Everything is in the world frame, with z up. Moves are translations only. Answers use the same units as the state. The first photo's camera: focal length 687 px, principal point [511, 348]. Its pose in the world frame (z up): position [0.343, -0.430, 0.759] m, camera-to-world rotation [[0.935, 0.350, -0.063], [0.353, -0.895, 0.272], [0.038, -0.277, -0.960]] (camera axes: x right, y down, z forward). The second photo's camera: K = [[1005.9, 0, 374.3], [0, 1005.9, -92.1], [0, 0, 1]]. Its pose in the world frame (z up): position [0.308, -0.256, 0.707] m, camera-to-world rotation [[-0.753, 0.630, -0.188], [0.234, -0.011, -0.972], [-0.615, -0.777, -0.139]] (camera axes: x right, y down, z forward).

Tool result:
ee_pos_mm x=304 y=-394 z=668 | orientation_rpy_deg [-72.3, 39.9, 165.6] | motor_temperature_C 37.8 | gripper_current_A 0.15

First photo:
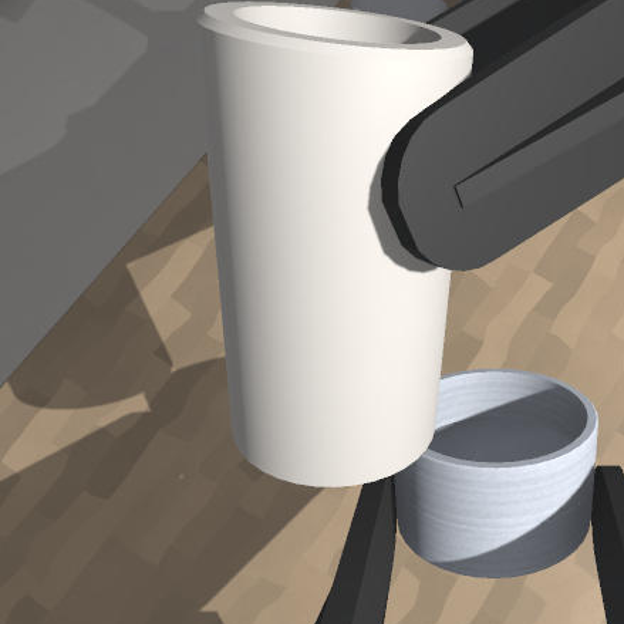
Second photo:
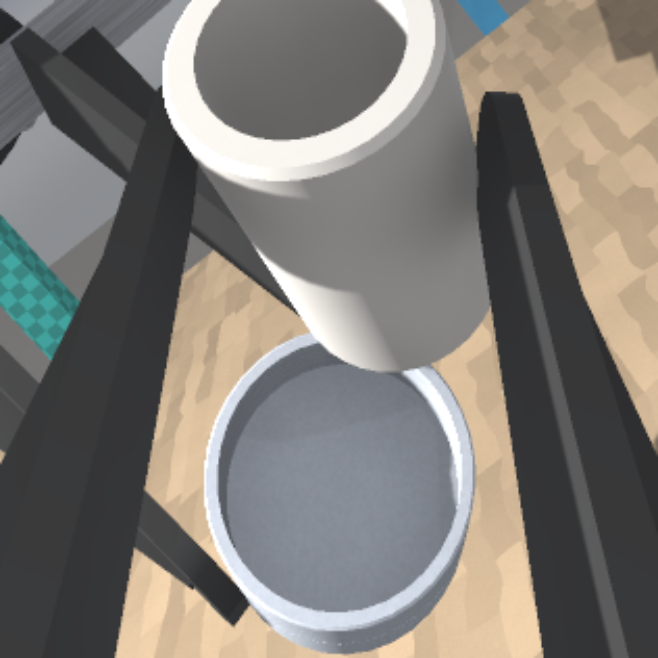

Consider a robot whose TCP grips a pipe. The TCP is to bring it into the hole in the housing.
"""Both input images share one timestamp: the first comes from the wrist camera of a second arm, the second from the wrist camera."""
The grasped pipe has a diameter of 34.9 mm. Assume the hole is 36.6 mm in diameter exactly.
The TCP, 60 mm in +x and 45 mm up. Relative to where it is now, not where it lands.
x=60 y=0 z=45
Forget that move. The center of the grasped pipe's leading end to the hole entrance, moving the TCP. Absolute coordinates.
x=329 y=-380 z=656
